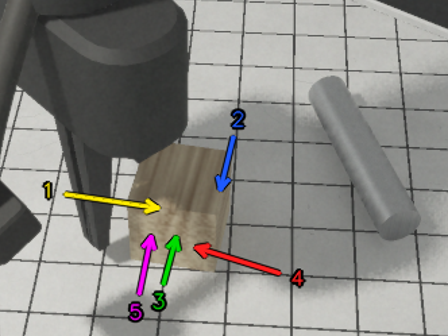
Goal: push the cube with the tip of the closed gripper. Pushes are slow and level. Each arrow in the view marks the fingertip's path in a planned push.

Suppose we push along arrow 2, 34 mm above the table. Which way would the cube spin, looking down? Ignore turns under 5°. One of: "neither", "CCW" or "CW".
CW
